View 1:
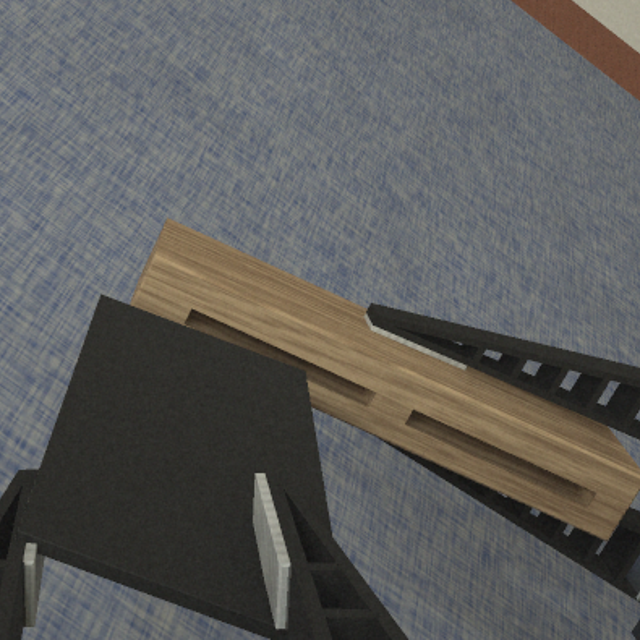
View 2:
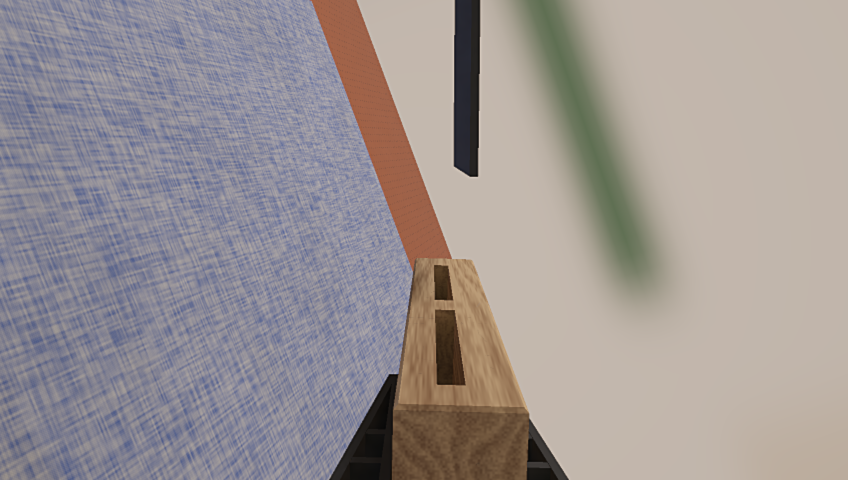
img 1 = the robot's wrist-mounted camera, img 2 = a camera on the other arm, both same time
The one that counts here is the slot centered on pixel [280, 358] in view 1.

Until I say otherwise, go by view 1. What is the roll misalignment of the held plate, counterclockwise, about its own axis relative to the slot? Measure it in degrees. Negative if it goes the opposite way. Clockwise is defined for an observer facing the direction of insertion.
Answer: 3

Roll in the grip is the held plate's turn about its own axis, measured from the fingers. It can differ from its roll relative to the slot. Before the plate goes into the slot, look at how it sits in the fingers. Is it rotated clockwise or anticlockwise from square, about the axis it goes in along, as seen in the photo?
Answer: It's rotated clockwise from square.

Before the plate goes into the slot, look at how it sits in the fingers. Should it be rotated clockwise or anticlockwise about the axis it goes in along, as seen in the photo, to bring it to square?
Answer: It should be rotated anticlockwise.

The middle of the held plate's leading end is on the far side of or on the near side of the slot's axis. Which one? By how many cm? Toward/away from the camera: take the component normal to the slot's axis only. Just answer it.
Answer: 1.5 cm to the near side

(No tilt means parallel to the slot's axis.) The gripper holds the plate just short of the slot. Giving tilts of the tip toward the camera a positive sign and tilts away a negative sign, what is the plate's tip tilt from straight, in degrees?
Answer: +2°

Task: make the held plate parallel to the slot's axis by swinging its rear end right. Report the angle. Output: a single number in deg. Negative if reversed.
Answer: -1

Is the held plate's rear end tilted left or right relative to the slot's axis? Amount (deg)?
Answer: 1° right
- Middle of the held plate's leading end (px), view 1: (201, 337)
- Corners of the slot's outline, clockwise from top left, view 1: (191, 308), (376, 392), (368, 407), (183, 324)
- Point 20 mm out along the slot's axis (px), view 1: (282, 387)
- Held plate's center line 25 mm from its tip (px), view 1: (198, 381)
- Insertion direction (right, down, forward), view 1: [0.10, -0.25, 0.96]
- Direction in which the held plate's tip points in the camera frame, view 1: [0.08, -0.29, 0.96]
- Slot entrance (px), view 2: (442, 280)
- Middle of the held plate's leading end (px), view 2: (464, 171)
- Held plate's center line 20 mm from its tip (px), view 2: (465, 104)
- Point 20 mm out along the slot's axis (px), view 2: (444, 208)
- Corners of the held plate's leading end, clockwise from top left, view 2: (453, 166), (460, 166), (478, 177), (469, 177)
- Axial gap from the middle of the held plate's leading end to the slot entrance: 3.0 cm
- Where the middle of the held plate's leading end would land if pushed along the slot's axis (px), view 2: (461, 267)
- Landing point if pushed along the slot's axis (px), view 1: (207, 298)
